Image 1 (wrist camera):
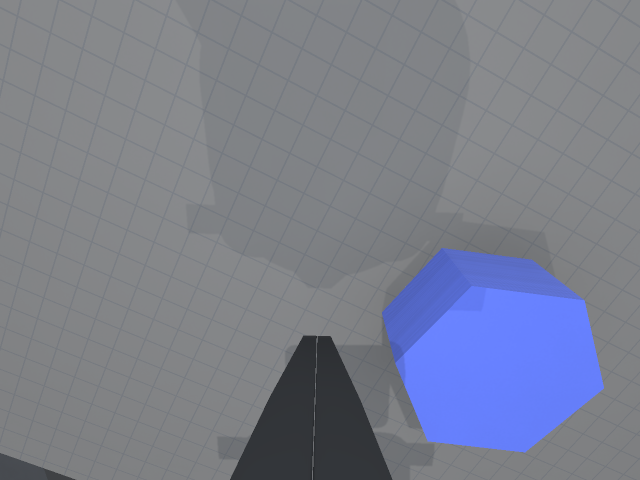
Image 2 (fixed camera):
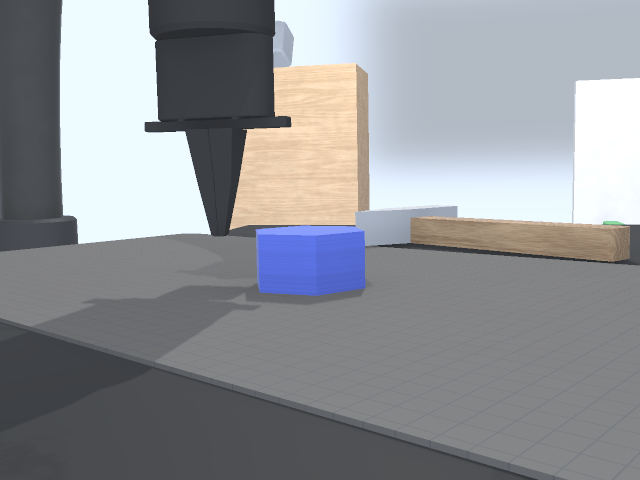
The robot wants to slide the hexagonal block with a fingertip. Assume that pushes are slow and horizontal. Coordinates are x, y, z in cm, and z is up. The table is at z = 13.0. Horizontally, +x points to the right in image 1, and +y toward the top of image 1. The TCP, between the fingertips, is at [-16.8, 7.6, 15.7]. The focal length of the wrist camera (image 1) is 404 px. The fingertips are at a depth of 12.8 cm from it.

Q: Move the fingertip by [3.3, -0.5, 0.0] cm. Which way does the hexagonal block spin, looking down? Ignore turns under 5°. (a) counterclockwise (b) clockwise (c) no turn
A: c

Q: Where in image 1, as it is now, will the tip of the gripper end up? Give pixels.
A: [420, 356]

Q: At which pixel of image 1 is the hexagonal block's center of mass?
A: [482, 346]
